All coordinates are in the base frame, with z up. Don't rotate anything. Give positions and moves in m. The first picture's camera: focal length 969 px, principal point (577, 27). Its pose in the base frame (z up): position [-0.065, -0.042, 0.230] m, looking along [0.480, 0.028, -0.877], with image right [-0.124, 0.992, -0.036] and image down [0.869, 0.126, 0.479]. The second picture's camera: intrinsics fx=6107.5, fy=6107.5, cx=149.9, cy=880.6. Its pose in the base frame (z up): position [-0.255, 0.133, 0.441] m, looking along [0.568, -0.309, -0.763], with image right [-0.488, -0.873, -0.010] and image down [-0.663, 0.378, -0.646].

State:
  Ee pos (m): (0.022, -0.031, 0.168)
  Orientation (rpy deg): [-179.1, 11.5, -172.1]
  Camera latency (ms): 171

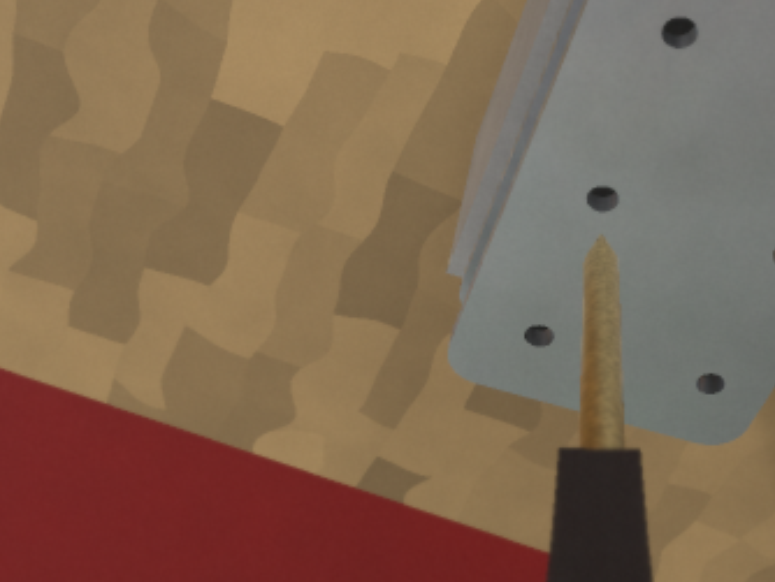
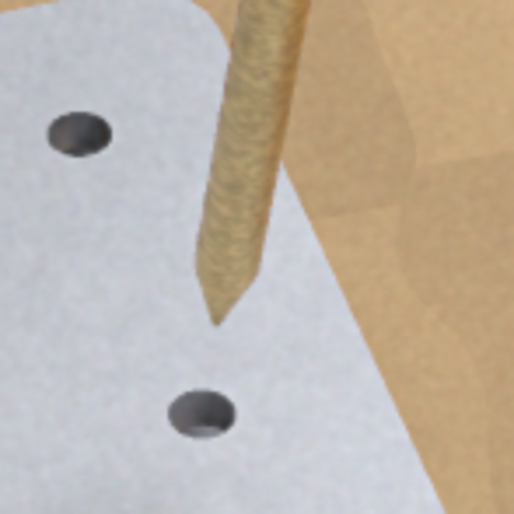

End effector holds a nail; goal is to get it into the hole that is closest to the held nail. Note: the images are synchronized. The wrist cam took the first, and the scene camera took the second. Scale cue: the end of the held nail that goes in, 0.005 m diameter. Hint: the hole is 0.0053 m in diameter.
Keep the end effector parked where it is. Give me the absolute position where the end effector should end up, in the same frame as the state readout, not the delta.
(0.022, -0.031, 0.168)

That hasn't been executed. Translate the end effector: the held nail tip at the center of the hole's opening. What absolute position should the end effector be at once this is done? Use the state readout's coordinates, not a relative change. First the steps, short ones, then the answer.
Now at (0.022, -0.031, 0.168)
Move by (0.002, 0.000, -0.011)
x: 0.022 + 0.002 = 0.024
y: -0.031 + 0.000 = -0.031
z: 0.168 - 0.011 = 0.157
Answer: (0.024, -0.031, 0.157)

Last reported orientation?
[-179.1, 11.5, -172.1]
